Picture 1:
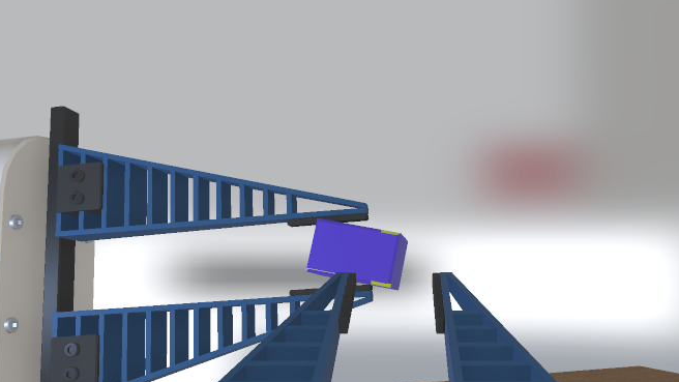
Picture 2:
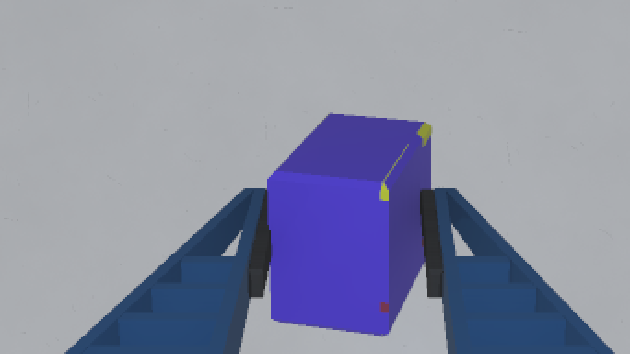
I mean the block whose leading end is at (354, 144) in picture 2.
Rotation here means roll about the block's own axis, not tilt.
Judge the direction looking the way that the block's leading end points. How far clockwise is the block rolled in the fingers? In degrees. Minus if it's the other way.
-15
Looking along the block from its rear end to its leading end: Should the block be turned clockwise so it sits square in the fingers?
Yes
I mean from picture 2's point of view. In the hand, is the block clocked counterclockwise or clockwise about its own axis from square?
Clockwise
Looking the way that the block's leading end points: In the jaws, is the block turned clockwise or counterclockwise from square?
Counterclockwise
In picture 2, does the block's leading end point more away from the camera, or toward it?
Toward
